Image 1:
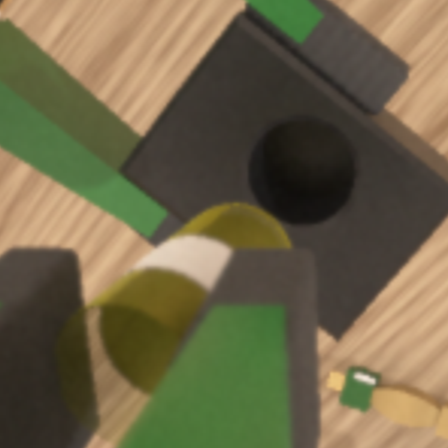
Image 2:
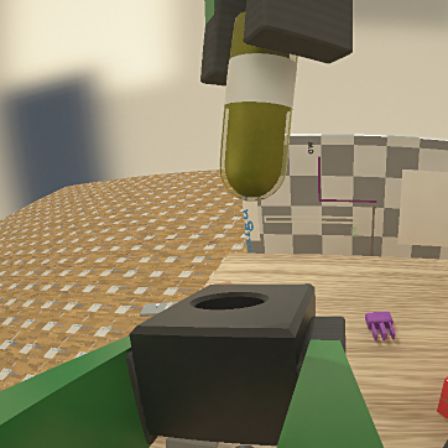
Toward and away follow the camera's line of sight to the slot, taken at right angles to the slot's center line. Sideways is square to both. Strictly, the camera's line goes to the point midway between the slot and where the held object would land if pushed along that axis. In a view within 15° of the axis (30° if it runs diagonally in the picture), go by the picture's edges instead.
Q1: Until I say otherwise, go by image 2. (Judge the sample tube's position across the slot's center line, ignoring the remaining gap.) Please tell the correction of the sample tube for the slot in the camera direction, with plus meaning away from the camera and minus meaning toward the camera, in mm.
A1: +2 mm
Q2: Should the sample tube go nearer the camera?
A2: No
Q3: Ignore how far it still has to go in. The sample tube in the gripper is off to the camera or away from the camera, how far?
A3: To the camera, 2 mm.
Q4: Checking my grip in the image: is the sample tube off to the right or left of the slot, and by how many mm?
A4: Right, 6 mm
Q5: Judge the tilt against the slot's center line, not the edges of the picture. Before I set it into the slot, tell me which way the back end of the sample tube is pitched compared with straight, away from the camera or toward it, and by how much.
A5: Toward the camera by 7°
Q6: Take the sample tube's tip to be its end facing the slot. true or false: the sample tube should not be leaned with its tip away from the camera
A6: true
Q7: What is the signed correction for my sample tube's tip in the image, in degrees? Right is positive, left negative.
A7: 4°
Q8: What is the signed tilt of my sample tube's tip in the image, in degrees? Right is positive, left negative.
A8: -4°
